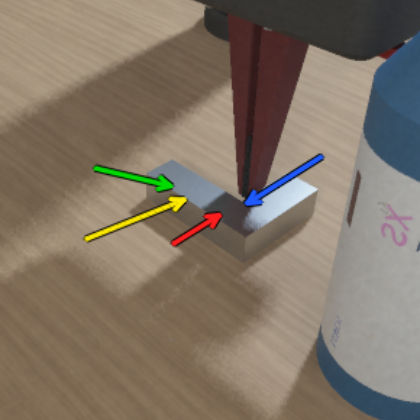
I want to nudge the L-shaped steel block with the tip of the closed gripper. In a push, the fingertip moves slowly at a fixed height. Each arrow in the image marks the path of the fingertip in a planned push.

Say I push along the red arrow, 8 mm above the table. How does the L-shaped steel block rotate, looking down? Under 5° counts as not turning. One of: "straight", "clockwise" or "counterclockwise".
straight

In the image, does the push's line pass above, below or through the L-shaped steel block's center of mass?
Through it

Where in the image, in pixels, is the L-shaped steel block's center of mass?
(230, 207)

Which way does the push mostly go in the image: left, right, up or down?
right

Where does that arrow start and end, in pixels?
From (173, 243) to (219, 215)
